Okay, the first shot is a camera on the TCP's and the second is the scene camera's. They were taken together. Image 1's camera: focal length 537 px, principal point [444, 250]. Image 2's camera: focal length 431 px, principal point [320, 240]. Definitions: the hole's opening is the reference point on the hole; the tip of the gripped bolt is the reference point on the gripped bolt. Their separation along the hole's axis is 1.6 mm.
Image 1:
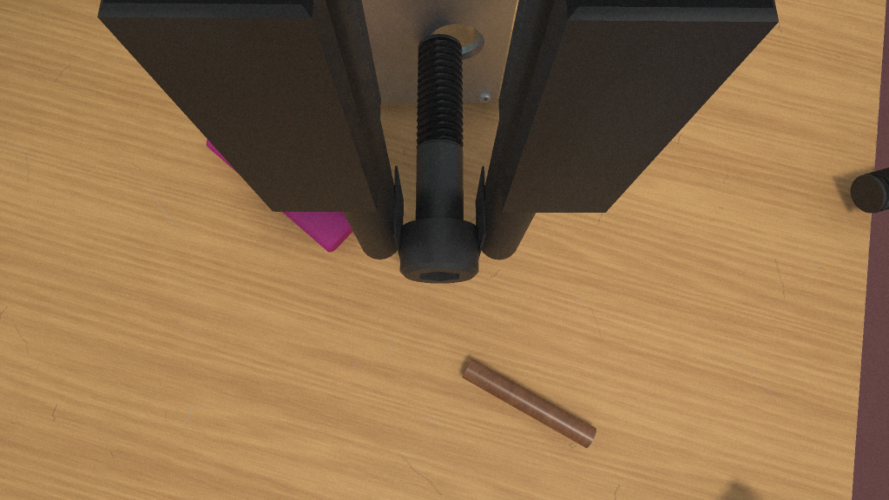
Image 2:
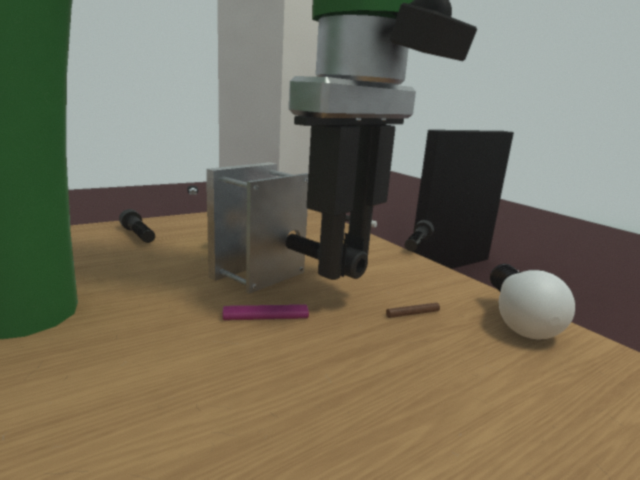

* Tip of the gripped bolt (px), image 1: [440, 47]
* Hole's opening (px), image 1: [455, 43]
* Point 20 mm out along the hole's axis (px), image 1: [456, 93]
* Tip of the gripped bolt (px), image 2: [290, 241]
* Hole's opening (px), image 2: [293, 239]
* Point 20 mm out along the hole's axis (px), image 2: [308, 244]
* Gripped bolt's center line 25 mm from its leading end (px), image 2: [309, 247]
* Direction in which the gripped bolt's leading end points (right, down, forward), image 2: [-0.76, -0.25, 0.60]
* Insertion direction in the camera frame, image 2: [-0.76, -0.25, 0.60]
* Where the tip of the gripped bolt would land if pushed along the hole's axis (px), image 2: [289, 240]
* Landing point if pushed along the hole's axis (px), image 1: [440, 43]
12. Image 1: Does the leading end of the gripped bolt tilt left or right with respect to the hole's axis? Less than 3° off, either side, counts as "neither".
neither
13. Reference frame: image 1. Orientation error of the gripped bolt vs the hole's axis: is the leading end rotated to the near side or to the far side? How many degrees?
0.0°
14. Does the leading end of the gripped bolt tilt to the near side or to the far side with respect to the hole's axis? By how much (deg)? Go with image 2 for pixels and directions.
0.0°
